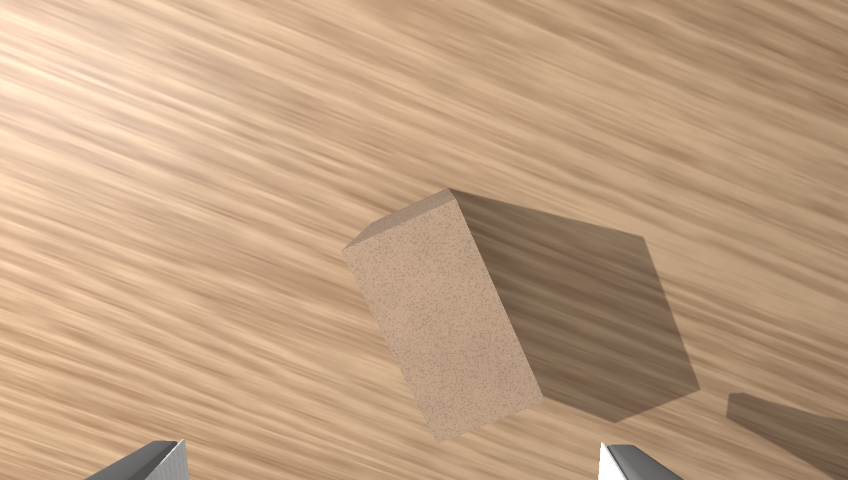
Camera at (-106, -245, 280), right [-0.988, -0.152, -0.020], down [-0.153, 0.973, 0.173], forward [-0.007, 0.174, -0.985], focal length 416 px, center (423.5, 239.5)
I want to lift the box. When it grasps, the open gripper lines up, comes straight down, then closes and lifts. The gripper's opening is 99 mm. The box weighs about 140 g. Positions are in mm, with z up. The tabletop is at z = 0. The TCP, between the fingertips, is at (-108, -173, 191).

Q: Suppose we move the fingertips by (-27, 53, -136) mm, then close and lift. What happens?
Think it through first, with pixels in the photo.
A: Open fingertips: (362, 388) and (532, 389)
Their height above the table: 56 mm
Way in: clear.
The fingers overlap it by 42 mm from their tips.
They meet a corner or a slope.
That's too steep for friction to hold.
Answer: It slips out as the fingers close.

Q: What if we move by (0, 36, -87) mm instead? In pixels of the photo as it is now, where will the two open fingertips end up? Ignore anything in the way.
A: (292, 400) and (506, 402)

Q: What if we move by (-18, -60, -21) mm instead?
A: (312, 223) and (686, 222)

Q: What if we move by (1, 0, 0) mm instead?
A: (184, 465) and (595, 469)

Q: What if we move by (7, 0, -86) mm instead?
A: (283, 327) and (506, 328)

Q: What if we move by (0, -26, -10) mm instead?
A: (215, 349) and (607, 350)

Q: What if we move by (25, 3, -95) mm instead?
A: (251, 320) and (462, 320)
